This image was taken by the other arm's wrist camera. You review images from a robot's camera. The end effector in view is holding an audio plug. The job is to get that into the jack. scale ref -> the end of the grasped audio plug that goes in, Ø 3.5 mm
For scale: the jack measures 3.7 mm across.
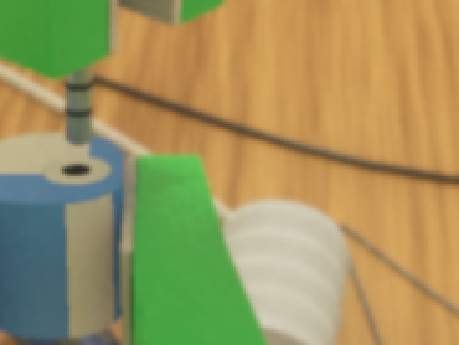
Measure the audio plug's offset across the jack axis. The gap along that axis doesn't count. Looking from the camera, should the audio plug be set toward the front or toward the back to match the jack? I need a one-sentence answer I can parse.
It should be set toward the front.
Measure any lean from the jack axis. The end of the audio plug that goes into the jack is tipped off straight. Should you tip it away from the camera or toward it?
toward
